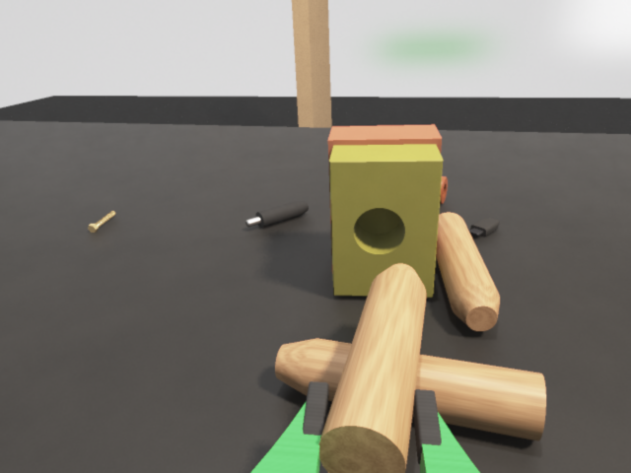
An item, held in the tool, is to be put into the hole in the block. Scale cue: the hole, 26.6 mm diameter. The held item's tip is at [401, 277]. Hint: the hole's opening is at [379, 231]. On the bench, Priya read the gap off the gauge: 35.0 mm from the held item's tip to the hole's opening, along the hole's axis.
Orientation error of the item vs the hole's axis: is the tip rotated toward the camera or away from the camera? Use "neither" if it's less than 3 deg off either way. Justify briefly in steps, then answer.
If it were straight, the item would be seen about 31° from end-on
It's seen about 29° from end-on
Its rear end leans 31 - 29 = 2° toward the camera, so its tip points away from the camera
=> neither
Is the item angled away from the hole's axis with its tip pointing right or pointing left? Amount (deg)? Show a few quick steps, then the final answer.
Tip at [401, 277]
50 mm back along its center line: [386, 343]
If it were straight, that would be at [409, 348]
The difference has a component of 22.0 px left
At about 2.79 px/mm, that's 22.0 / 2.79 = 7.9 mm
Its rear end leans asin(7.9 / 50) = 9° that way, so its tip points right
=> 9 deg right
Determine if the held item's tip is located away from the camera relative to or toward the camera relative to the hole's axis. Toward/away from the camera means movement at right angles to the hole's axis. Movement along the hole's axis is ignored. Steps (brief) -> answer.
Tip at [401, 277], hole at [379, 231]
Gap along the axis ≈ 35.0 mm
Pushed straight in, it lands at [397, 243]
Its miss has a component of 13.2 px away from the camera
Scale that way ≈ 1.74 px/mm
Offset = 13.2 / 1.74 = 7.6 mm
=> away
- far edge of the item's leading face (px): [402, 291]
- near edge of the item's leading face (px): [400, 263]
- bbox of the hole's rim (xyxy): [353, 208, 405, 254]
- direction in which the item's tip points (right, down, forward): [0.26, -0.41, 0.88]
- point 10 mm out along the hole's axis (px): [379, 240]
